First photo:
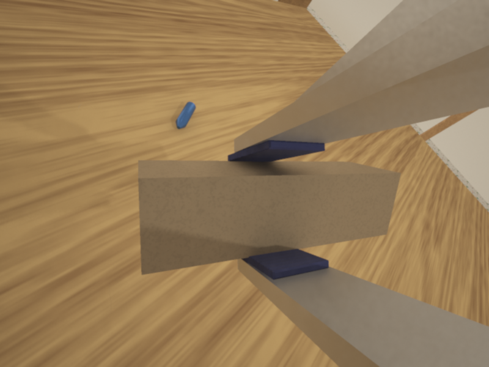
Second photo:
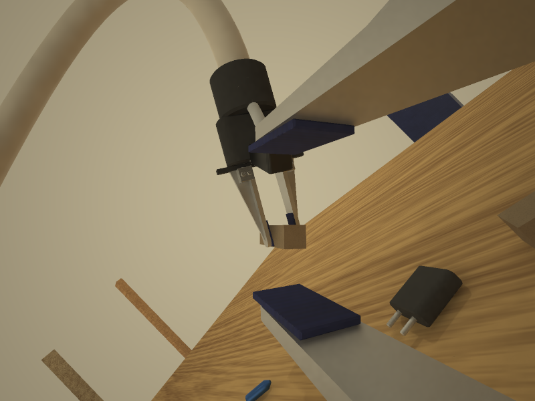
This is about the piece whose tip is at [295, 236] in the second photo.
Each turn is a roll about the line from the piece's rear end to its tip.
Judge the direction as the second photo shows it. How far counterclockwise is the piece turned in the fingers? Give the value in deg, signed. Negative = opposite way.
-16
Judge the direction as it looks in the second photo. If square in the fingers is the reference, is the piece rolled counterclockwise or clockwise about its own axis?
clockwise
